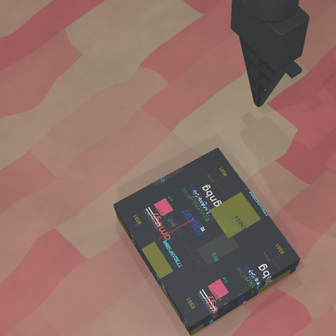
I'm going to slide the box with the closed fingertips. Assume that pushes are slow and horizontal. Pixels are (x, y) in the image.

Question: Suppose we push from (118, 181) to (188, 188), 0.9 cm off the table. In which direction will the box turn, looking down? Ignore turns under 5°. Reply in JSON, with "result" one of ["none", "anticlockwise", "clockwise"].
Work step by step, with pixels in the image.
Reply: In the image, it goes mostly right.
The center of mass is at (204, 237).
The push's line passes above the center of mass.
Pushing right, above the center of mass, turns it clockwise.
Answer: {"result": "clockwise"}
